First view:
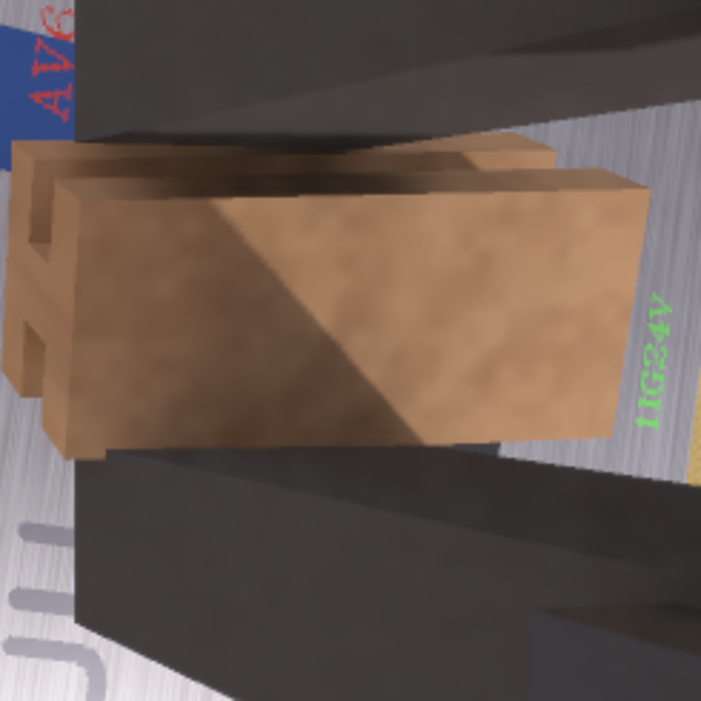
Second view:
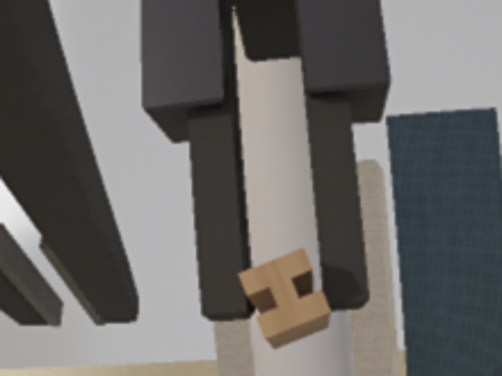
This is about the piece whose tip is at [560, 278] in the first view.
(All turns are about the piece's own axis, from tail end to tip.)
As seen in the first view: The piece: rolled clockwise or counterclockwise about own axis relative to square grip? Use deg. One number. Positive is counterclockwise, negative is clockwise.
-17
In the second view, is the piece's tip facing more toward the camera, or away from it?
Toward
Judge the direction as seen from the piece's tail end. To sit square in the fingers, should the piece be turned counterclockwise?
Yes
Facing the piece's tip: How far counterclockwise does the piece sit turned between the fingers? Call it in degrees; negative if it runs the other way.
17
